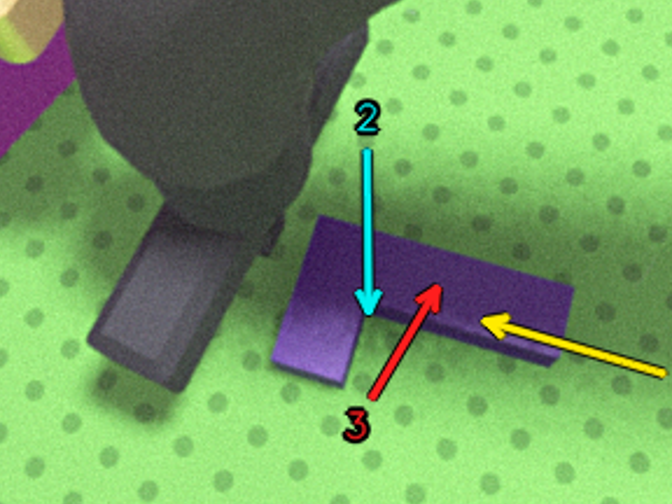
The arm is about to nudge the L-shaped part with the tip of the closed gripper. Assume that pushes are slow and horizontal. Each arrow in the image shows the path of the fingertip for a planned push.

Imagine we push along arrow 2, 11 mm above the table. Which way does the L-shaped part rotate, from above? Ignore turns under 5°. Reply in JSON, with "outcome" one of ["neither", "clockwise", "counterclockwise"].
{"outcome": "counterclockwise"}
